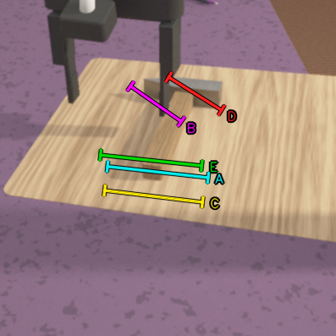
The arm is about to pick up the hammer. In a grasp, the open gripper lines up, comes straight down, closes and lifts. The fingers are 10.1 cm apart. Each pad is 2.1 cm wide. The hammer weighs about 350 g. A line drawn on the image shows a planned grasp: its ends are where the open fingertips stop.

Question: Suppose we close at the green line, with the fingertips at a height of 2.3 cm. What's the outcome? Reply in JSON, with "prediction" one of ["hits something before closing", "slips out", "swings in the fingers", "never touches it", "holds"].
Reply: {"prediction": "never touches it"}
